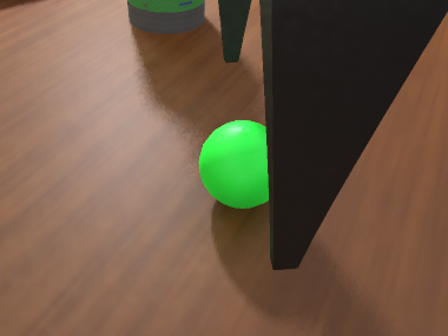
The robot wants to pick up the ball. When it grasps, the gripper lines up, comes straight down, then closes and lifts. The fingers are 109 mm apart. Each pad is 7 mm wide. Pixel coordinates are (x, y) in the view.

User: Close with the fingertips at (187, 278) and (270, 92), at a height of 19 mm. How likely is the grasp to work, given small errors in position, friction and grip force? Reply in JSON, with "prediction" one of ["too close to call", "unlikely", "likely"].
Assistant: {"prediction": "likely"}
